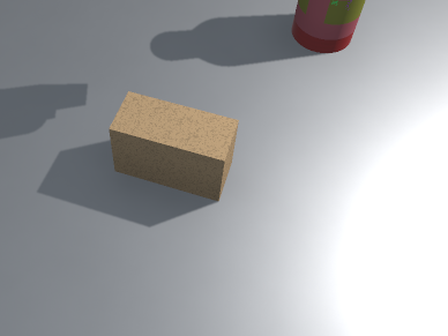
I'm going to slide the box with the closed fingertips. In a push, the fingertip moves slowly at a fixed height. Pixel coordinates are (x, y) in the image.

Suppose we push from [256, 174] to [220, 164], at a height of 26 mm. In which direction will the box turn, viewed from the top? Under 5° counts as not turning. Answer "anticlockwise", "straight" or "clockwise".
straight
